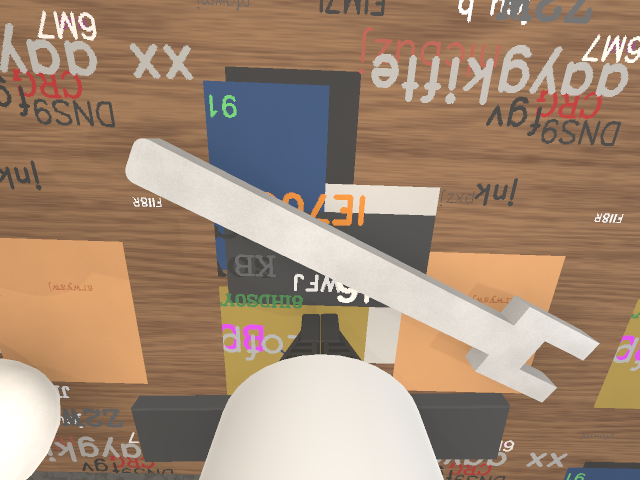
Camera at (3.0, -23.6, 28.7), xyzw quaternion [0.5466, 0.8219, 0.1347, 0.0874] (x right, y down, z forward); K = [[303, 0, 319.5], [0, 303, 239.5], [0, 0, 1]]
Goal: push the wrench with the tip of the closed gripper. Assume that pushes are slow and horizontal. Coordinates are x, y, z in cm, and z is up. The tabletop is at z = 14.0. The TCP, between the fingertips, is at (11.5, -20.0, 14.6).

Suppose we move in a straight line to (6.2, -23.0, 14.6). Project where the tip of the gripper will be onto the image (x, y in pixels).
(303, 210)

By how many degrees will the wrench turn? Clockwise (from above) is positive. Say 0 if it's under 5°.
13

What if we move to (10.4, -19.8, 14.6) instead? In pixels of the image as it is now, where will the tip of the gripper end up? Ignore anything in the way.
(331, 305)
